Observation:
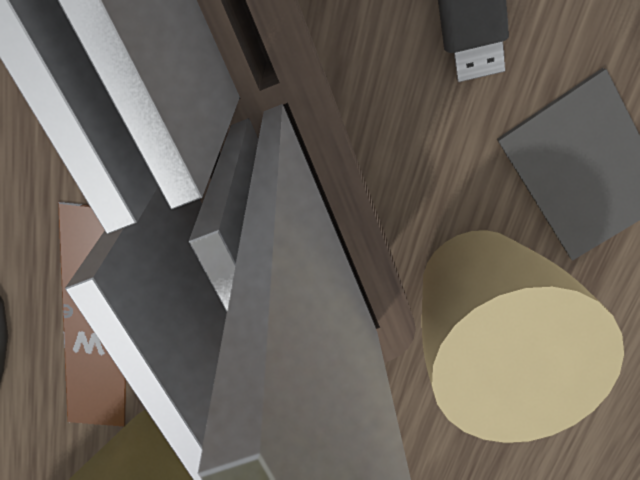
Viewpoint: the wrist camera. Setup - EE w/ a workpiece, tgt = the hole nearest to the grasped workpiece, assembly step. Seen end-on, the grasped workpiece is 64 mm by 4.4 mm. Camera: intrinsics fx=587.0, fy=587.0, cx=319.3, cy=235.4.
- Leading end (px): (325, 231)
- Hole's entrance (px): (329, 228)
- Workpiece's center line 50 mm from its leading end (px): (341, 362)
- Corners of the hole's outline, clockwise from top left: (267, 110), (287, 102), (380, 327), (363, 333)
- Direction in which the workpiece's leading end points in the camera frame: [-0.04, -0.43, 0.90]
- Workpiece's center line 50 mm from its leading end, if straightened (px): (341, 361)
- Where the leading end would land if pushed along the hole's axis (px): (325, 226)

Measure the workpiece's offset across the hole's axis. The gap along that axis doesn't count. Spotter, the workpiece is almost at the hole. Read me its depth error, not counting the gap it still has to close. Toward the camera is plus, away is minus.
+1 mm

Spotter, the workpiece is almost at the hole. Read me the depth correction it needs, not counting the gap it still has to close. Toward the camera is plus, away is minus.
-1 mm
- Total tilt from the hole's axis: 0.1 degrees
